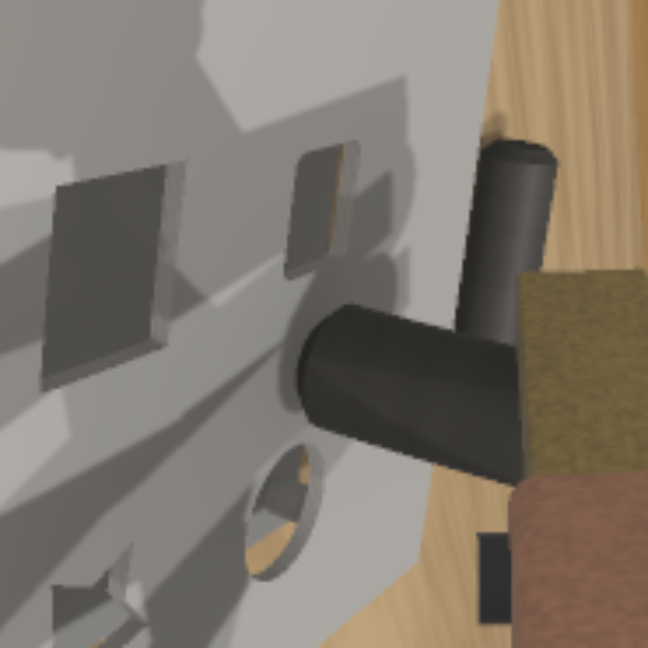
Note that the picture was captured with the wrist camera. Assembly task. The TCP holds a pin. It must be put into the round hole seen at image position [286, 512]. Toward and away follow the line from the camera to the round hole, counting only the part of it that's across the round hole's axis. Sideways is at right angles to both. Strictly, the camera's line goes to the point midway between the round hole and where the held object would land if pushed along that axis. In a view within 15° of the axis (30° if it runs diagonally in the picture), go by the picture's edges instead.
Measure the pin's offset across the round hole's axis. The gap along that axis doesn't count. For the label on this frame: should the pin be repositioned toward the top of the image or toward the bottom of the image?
Bottom
